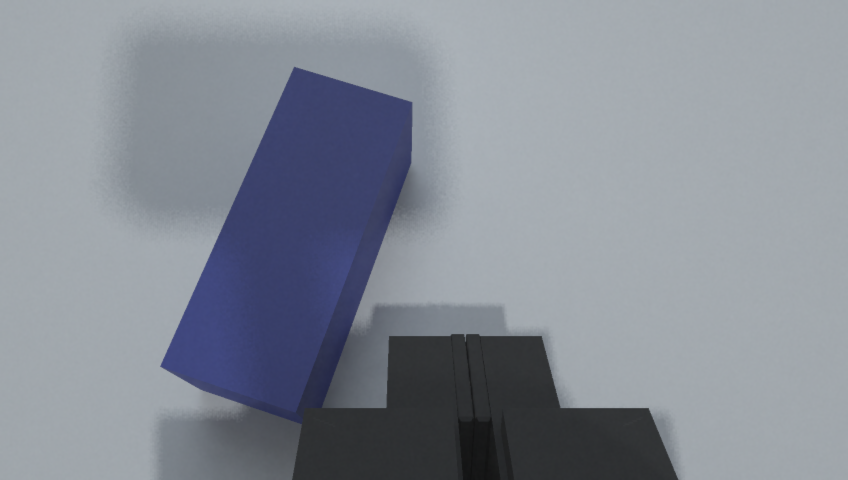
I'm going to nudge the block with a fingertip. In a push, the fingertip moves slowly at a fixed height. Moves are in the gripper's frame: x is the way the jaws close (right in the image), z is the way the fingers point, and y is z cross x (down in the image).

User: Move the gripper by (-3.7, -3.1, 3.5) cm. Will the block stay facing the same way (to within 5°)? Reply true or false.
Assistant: false

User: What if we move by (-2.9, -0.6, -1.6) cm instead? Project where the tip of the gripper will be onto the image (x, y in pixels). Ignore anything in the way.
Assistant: (276, 414)

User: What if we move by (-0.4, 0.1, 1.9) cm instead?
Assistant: (437, 319)

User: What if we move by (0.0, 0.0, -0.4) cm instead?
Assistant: (464, 393)
